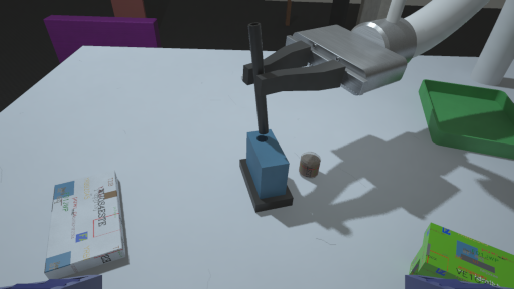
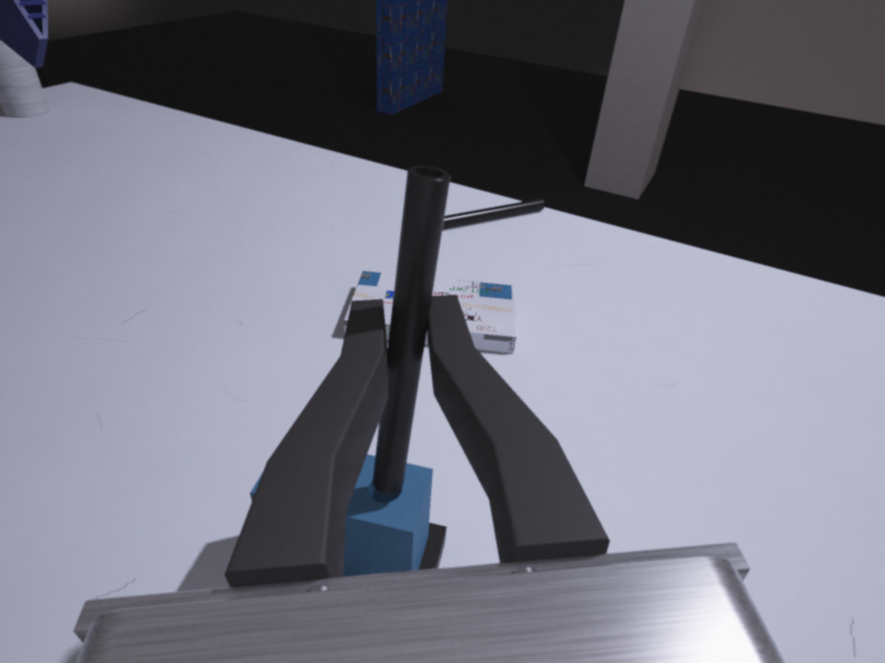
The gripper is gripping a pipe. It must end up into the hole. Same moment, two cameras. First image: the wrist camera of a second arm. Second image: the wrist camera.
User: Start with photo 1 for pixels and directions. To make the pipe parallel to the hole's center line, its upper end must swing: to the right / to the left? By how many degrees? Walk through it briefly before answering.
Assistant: Leading end at (263,131)
50 mm back along its center line: (259,87)
If it were straight, that would be at (266,87)
The difference has a component of 6.6 px to the left
At about 1.07 px/mm, that's 6.6 / 1.07 = 6.2 mm
Its upper end leans asin(6.2 / 50) = 7° that way, so its leading end points to the right
Answer: 7° right

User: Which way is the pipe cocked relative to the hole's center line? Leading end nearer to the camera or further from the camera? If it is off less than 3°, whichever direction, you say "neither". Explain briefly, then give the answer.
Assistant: Leading end at (263,131)
50 mm back along its center line: (259,87)
If it were straight, that would be at (266,87)
The difference has a component of 0.6 px further from the camera
At about 0.5 px/mm, that's 0.6 / 0.5 = 1.2 mm
Its upper end leans asin(1.2 / 50) = 1° that way, so its leading end points nearer to the camera
Answer: neither

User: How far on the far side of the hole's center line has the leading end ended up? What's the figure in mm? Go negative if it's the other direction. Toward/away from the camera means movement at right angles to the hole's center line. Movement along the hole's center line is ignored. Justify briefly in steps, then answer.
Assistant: Photo 1: leading end at (263,131), hole at (262,138)
Photo 2: leading end at (388,481), hole at (384,488)
Let g be the gap along the axis, d the offset away from photo 1's camera, and s the offset to the right in photo 1
s ≈ 1.4 mm
In photo 1 it looks 7.0 mm out along the axis: 0.8 g + 0.6 d = 7.0
In photo 2 it looks 2.1 mm out along the axis: 0.61 g - 0.47 d - 0.64 s = 2.1
Solving: g = 6.9 mm, d = 2.5 mm
Answer: +2.5

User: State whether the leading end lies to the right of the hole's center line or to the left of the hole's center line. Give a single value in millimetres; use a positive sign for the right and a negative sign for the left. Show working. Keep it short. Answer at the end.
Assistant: Leading end at (263,131), hole at (262,138)
Gap along the axis ≈ 6.9 mm
Pushed straight in, it lands at (263,137)
Its miss has a component of 1.4 px to the right
Scale that way ≈ 0.96 px/mm
Offset = 1.4 / 0.96 = 1.5 mm
Answer: +1.5

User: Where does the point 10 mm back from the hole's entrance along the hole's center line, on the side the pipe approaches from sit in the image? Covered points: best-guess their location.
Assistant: (262,130)

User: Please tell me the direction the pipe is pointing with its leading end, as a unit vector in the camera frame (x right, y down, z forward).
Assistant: [0.09, 0.81, 0.59]

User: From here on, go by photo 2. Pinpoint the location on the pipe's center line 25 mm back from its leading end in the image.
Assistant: (395,426)

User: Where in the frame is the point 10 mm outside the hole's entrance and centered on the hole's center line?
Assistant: (384,469)

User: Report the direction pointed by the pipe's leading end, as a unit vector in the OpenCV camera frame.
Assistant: [-0.14, 0.84, 0.52]

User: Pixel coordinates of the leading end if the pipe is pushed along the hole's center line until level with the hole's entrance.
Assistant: (388,494)
